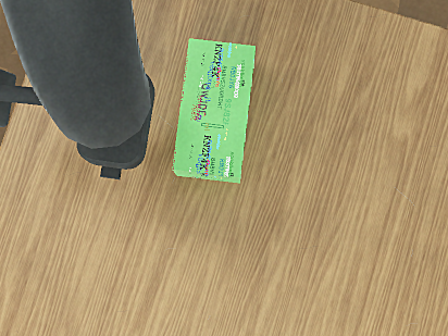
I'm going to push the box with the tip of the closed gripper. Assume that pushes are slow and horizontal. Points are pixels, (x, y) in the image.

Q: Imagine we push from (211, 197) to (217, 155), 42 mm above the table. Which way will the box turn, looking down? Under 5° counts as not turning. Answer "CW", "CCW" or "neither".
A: neither
